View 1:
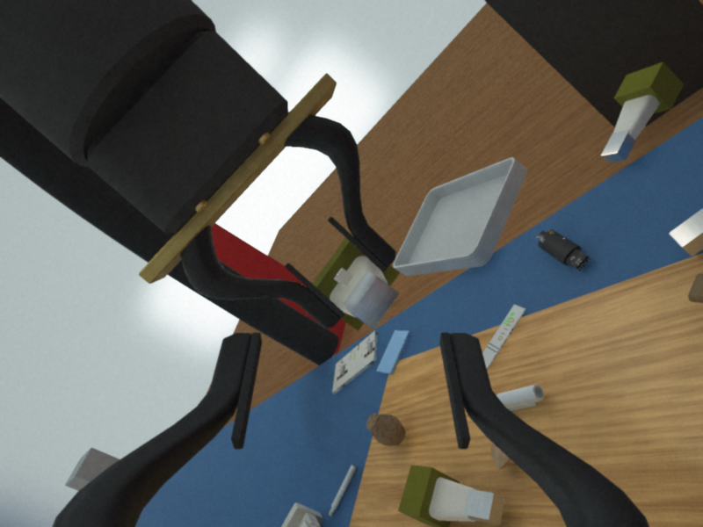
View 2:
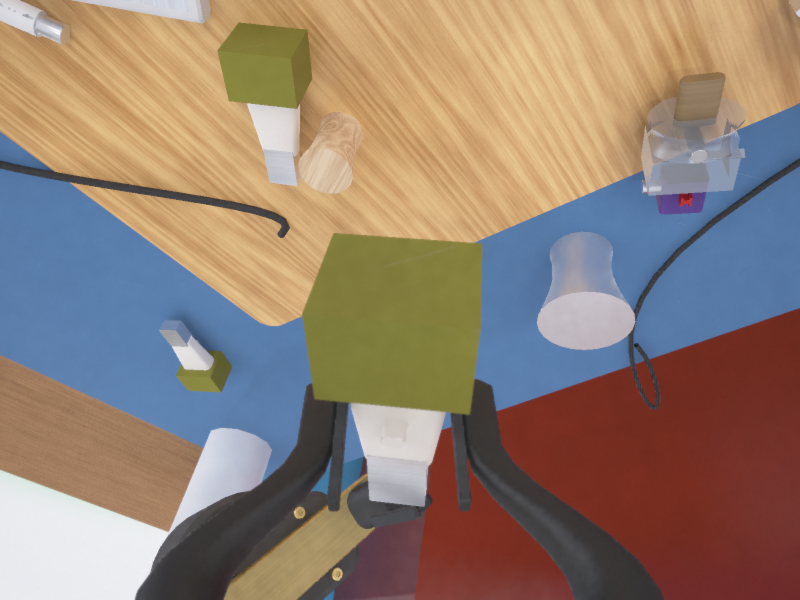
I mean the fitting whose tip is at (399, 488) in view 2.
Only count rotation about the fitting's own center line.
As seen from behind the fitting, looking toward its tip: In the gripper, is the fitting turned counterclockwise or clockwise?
clockwise
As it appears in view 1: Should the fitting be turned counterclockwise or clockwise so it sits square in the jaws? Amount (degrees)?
7 deg clockwise
